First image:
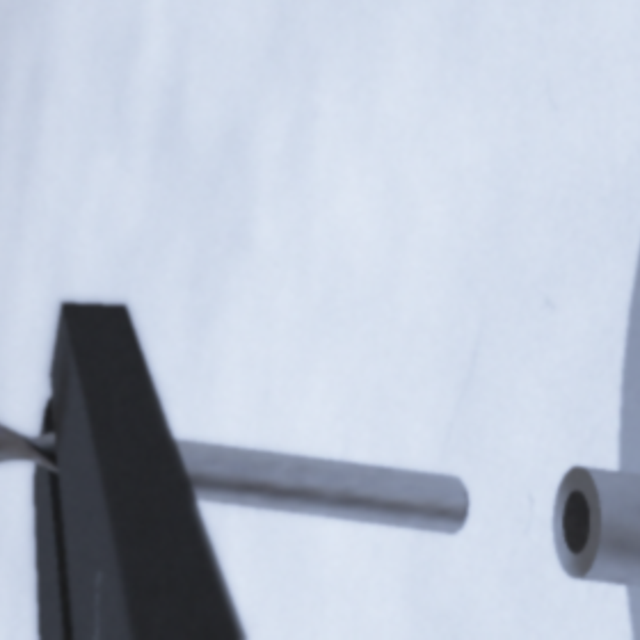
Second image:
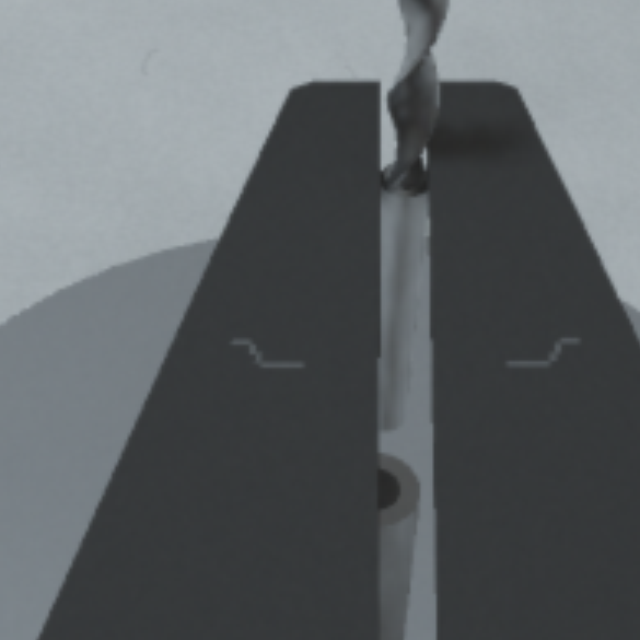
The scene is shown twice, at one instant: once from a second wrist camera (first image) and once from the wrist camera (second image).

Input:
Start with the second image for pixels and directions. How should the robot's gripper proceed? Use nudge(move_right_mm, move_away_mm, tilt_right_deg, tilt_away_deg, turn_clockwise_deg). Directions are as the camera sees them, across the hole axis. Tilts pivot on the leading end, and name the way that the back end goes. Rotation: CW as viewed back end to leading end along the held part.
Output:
nudge(0.0, 0.0, 0, 0, 0)
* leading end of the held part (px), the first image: [460, 505]
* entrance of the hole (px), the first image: [576, 521]
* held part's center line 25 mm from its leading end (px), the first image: [57, 452]
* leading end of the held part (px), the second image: [382, 416]
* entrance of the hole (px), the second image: [374, 488]
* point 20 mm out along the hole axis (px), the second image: [394, 284]
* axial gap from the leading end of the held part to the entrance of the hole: 7.4 mm
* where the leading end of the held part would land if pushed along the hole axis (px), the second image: [375, 488]
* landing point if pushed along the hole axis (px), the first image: [576, 520]
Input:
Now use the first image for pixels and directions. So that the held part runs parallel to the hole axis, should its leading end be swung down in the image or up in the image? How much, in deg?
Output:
0°
